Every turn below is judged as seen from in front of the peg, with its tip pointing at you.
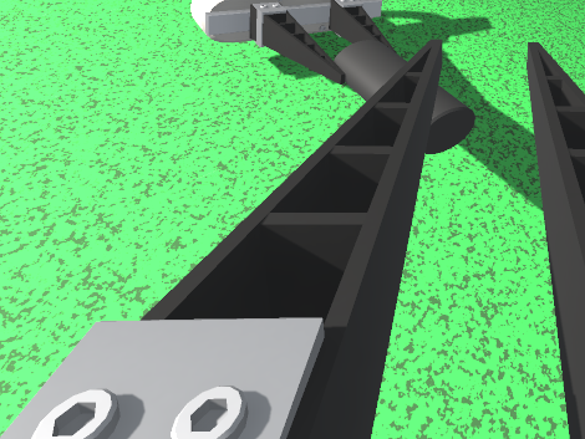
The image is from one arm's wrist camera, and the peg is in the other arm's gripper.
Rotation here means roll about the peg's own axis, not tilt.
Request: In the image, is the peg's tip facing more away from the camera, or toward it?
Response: toward

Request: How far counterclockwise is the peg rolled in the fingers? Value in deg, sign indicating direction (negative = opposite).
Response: 4
